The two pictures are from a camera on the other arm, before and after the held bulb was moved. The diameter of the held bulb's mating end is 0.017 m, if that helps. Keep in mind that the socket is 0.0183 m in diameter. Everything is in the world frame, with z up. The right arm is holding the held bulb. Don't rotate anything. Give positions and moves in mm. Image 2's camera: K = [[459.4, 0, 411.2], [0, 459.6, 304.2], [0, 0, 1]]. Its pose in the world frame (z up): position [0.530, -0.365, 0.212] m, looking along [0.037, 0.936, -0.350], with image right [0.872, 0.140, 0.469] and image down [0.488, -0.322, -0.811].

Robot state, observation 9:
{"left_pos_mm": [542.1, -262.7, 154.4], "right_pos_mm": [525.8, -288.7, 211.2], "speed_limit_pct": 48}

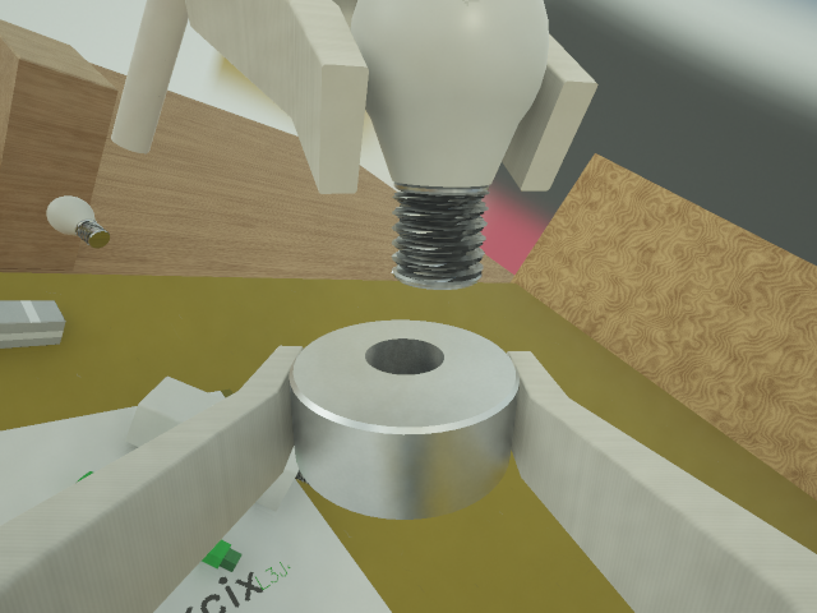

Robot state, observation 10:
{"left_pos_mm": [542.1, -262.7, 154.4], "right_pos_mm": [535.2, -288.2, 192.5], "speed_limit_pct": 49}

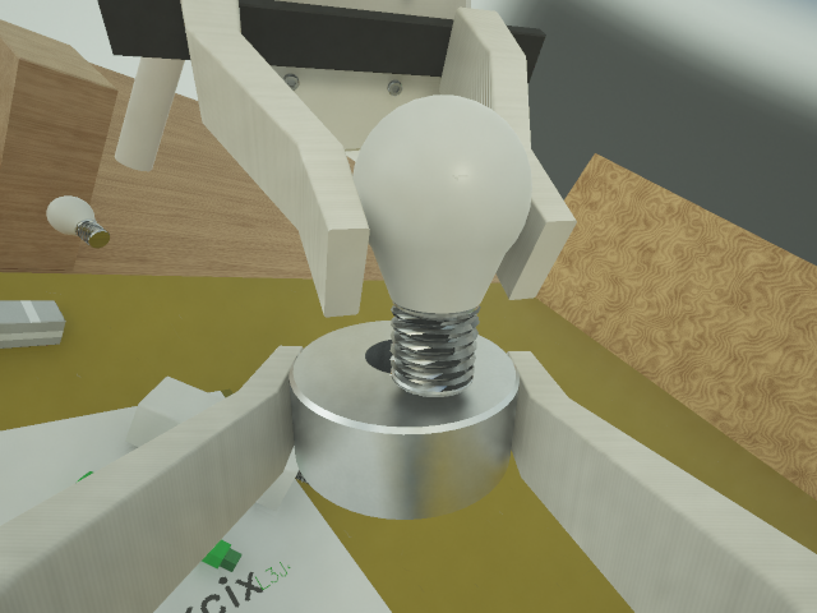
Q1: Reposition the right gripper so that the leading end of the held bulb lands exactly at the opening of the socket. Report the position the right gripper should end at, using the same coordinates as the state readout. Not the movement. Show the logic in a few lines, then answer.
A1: Now at [535.2, -288.2, 192.5]
Move by [-5.8, 12.8, -5.2]
x: 535.2 - 5.8 = 529.4
y: -288.2 + 12.8 = -275.4
z: 192.5 - 5.2 = 187.3
Answer: [529.4, -275.4, 187.3]
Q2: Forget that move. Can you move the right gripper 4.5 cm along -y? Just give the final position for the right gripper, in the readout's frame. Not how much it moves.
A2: [535.2, -333.2, 192.5]
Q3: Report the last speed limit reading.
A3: 49%
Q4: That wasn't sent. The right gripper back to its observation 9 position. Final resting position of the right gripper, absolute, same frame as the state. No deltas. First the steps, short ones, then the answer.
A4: Now at [535.2, -288.2, 192.5]
Move by [-9.4, -0.5, 18.7]
x: 535.2 - 9.4 = 525.8
y: -288.2 - 0.5 = -288.7
z: 192.5 + 18.7 = 211.2
Answer: [525.8, -288.7, 211.2]
